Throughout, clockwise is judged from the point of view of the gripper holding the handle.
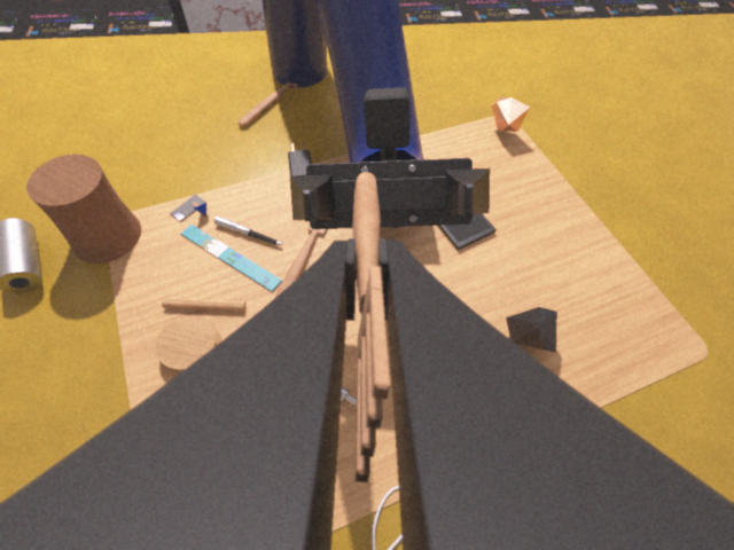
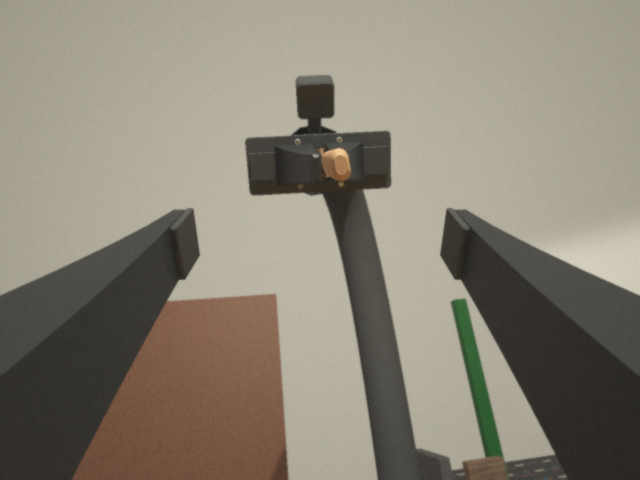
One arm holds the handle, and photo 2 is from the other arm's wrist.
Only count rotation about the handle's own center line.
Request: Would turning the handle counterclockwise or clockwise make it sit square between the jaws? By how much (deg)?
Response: counterclockwise, 9°

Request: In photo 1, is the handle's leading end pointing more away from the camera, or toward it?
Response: away

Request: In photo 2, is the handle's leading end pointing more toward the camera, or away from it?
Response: toward
